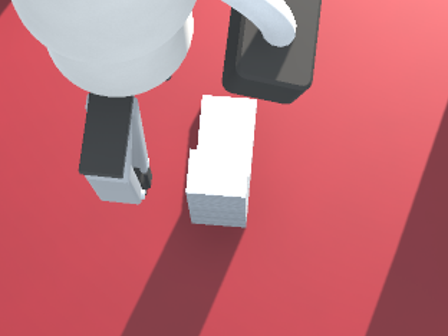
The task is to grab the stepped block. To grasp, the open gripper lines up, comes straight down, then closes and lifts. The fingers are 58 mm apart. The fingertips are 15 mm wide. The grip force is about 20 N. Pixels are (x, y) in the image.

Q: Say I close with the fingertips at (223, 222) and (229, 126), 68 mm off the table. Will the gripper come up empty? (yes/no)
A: no
